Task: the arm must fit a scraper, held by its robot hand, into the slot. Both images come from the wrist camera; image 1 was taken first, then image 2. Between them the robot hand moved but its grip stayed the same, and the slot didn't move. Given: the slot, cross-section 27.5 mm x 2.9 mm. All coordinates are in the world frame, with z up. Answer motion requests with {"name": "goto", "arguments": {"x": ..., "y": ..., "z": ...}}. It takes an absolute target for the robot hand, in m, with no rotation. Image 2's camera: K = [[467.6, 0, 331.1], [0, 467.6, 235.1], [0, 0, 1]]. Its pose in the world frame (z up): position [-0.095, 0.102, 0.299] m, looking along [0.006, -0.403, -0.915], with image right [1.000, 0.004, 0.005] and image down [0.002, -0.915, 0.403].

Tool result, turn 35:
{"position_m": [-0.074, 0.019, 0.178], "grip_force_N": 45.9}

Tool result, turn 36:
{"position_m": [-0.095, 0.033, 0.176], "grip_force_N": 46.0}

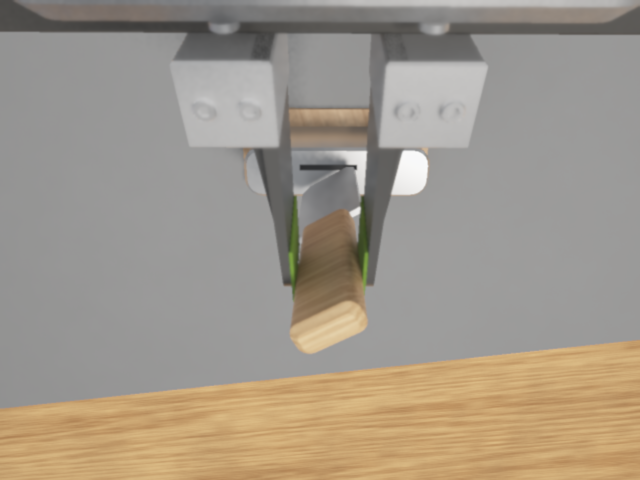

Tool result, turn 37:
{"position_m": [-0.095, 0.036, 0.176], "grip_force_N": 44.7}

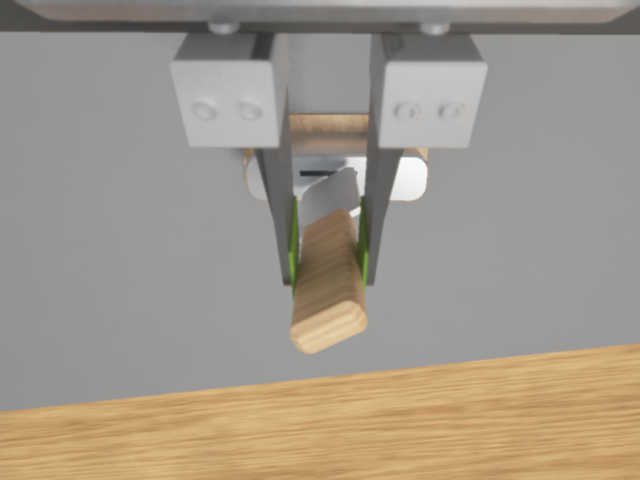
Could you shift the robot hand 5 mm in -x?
{"name": "goto", "arguments": {"x": -0.100, "y": 0.036, "z": 0.176}}
